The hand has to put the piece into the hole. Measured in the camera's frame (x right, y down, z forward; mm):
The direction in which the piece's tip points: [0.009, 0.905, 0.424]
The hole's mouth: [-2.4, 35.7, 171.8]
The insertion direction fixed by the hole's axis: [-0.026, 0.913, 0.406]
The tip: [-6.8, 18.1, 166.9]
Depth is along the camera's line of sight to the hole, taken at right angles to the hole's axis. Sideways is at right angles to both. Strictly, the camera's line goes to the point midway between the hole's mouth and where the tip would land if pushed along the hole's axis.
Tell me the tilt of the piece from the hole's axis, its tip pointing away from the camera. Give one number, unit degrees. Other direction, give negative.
1
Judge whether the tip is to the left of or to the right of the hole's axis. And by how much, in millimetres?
left, 4.8 mm
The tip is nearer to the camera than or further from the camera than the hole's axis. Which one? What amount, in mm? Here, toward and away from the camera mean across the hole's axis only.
further, 2.7 mm
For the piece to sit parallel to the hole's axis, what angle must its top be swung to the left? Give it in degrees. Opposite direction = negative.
-2
